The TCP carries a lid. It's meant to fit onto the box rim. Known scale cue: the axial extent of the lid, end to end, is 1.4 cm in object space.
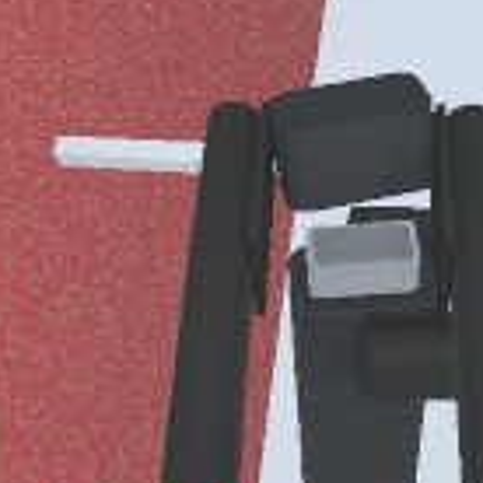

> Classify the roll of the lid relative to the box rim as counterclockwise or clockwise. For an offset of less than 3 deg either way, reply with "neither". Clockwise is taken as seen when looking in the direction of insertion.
Counterclockwise
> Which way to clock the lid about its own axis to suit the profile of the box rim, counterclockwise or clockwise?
Clockwise
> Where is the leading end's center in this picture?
x=357, y=180
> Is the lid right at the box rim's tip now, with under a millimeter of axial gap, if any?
No
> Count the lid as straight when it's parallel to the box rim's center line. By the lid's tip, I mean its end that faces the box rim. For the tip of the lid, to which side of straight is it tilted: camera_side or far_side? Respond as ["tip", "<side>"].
["tip", "camera_side"]
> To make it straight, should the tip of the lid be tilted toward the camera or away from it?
The tip should be tilted 17° away from the camera.
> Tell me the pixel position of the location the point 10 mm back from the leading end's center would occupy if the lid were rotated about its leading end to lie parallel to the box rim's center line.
x=358, y=134
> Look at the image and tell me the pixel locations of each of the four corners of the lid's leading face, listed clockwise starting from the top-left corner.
x=275, y=173, x=418, y=146, x=443, y=187, x=290, y=217
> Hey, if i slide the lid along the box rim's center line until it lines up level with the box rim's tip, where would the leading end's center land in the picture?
x=356, y=259
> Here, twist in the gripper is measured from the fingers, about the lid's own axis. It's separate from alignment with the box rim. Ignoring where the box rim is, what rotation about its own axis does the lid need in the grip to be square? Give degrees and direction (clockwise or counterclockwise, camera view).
13° clockwise
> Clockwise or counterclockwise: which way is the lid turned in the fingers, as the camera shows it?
counterclockwise
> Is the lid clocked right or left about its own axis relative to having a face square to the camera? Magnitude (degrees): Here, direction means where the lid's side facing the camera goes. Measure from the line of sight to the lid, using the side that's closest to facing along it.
10 deg right
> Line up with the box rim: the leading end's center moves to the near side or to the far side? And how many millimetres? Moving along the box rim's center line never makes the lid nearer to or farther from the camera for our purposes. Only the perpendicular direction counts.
3.4 mm to the far side
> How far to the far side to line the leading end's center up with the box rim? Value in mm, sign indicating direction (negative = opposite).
3.4
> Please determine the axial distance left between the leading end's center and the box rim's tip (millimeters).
19.7
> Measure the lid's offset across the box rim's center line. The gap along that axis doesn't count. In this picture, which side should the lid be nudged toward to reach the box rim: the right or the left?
It should be nudged toward the right.
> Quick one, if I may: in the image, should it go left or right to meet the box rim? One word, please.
right
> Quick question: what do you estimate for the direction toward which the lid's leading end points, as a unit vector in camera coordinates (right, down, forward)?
[0.07, 0.90, 0.42]
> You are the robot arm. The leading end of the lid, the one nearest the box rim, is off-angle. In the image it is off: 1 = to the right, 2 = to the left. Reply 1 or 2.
1
